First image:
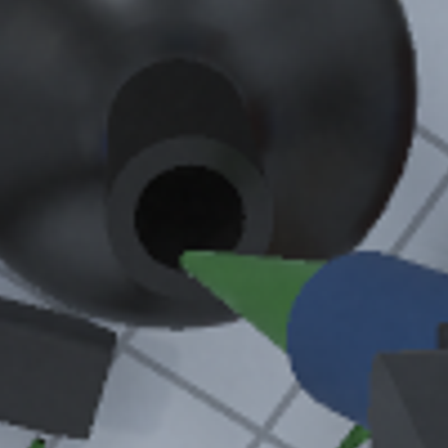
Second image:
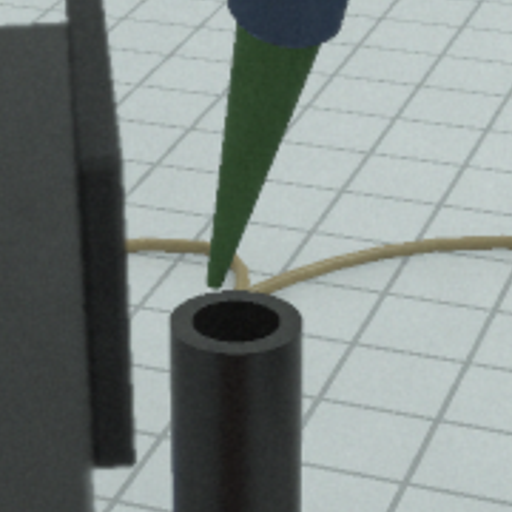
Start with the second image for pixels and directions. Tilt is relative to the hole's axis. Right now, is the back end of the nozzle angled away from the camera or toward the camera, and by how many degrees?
Toward the camera, 15 degrees

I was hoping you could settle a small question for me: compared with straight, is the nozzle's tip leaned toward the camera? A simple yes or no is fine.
No

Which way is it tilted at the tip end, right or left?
left

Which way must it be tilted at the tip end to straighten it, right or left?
right

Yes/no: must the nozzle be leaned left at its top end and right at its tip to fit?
yes

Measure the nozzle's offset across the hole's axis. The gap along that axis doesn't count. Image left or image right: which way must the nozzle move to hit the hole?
Image right

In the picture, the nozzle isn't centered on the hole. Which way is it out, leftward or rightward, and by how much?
Leftward, 2.7 mm
